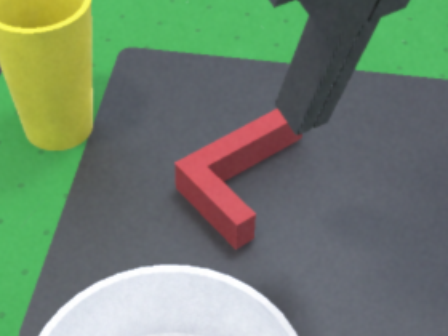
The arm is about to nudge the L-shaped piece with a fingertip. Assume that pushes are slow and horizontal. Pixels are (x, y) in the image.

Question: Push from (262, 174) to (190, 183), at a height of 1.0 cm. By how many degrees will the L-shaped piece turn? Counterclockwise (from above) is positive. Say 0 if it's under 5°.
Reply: -9
